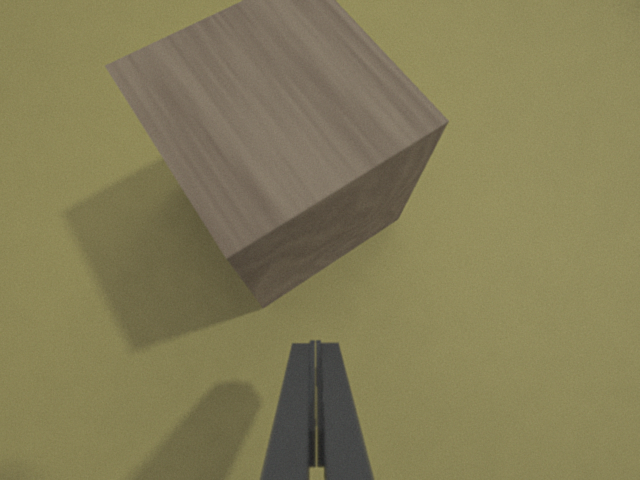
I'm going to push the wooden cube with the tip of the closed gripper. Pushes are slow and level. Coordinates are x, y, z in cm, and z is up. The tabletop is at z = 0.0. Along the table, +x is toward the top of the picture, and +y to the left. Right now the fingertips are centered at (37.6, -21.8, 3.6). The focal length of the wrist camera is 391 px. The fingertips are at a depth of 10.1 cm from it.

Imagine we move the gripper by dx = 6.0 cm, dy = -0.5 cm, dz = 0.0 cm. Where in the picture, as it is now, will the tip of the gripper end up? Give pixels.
(334, 153)

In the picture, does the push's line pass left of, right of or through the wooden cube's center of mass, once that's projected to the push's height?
Right of it

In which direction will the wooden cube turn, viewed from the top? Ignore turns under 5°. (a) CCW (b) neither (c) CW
a
